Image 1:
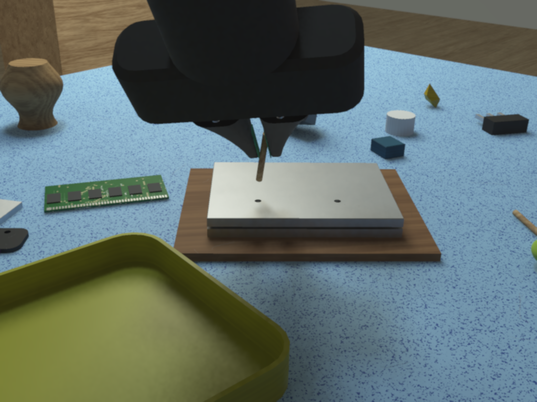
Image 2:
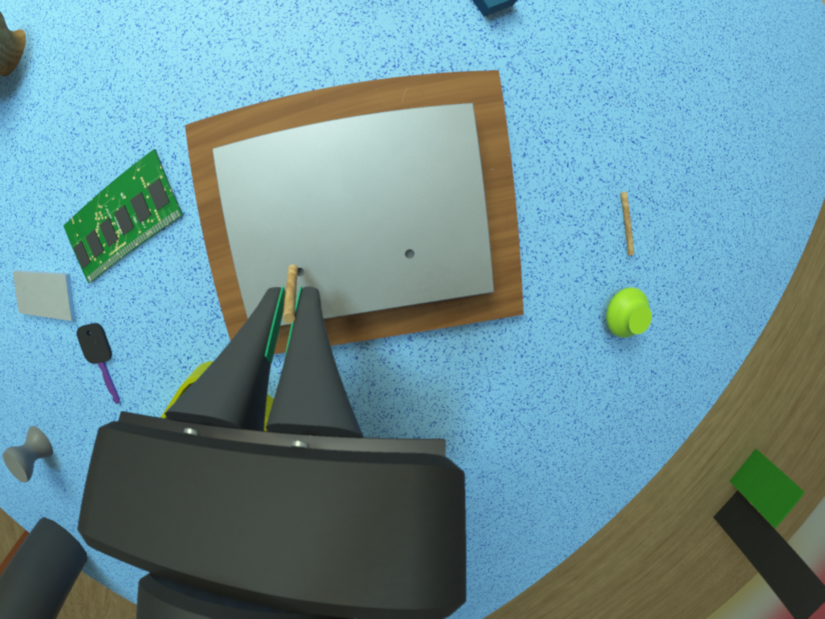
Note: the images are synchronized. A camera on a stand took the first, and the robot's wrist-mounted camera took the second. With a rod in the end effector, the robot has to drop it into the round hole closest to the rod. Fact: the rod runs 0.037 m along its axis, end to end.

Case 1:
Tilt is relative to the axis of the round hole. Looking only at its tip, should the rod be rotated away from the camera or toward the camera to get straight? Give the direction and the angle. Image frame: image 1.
Toward the camera, 16.9°

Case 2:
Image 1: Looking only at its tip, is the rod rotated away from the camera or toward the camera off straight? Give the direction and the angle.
Away from the camera, 16.9°

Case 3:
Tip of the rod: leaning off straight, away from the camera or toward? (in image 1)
Away

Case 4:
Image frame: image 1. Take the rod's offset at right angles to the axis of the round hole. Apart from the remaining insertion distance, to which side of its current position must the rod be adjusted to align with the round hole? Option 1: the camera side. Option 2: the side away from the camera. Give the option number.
1

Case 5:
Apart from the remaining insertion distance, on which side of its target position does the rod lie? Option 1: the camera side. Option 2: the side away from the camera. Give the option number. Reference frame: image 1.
2

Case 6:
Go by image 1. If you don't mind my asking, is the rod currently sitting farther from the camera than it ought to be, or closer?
farther

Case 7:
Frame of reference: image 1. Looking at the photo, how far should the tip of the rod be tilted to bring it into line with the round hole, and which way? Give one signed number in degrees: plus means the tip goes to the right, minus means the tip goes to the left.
6.1°

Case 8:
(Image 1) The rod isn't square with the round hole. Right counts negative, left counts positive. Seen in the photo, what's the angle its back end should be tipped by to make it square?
6.1°

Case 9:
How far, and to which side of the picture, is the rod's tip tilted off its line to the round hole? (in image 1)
6.1° to the left
